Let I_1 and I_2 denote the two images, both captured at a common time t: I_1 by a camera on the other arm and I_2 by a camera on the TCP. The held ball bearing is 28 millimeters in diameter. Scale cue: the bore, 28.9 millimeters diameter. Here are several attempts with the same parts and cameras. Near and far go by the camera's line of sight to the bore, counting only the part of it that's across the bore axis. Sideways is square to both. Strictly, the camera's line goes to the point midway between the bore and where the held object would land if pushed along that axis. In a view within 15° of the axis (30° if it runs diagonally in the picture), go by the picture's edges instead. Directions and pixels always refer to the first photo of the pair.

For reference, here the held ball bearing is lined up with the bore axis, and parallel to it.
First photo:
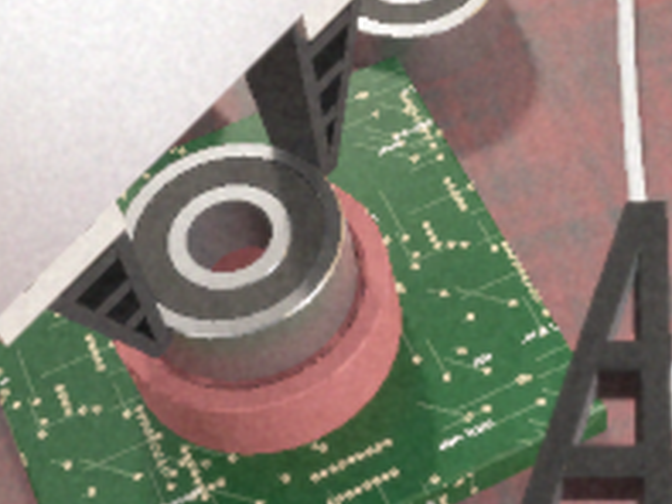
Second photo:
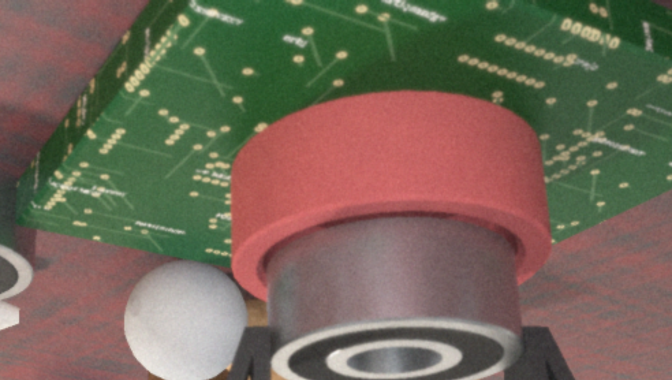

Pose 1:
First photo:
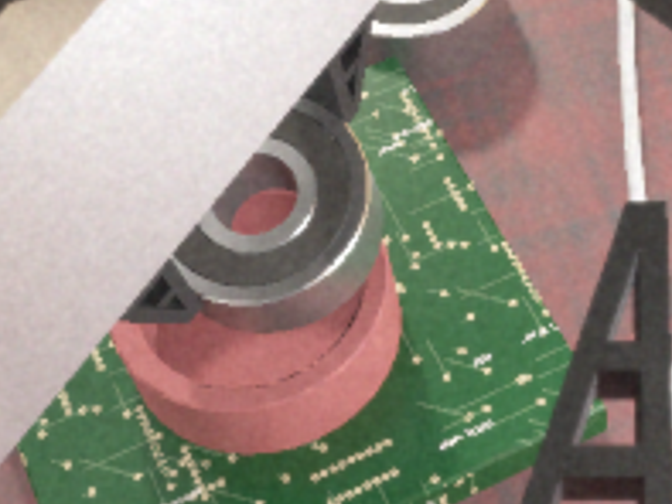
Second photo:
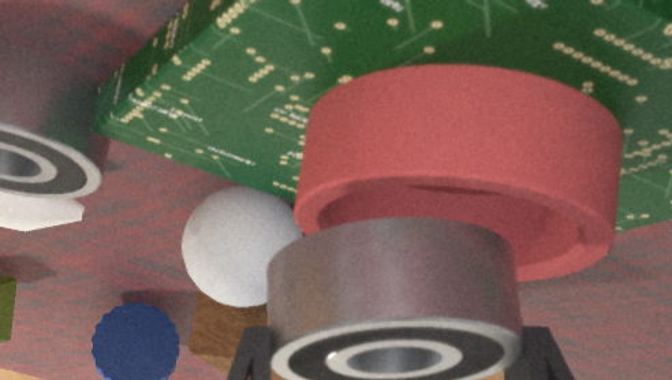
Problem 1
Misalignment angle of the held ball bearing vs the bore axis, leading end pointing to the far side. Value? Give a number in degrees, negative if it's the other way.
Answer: 10.4

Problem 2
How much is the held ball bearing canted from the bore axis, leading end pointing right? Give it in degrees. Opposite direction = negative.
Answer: 4.8

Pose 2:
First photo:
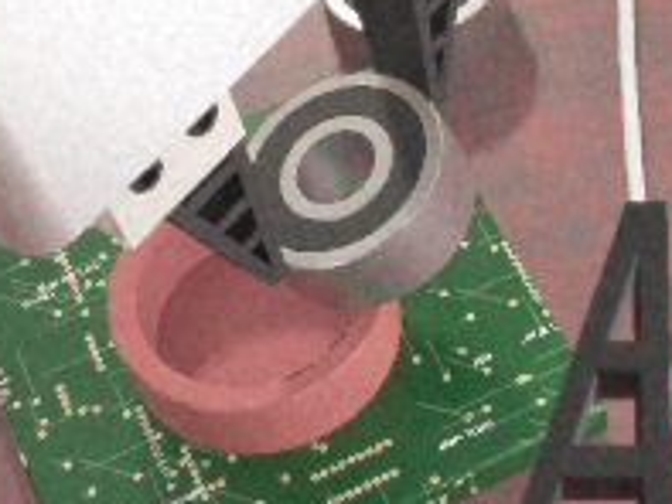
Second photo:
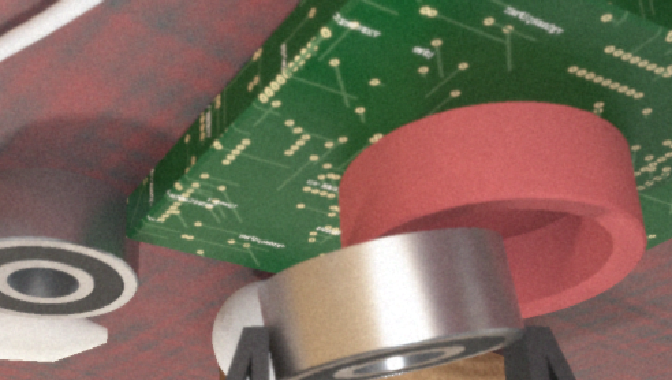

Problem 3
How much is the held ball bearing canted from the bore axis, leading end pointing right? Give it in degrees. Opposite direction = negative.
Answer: 15.7
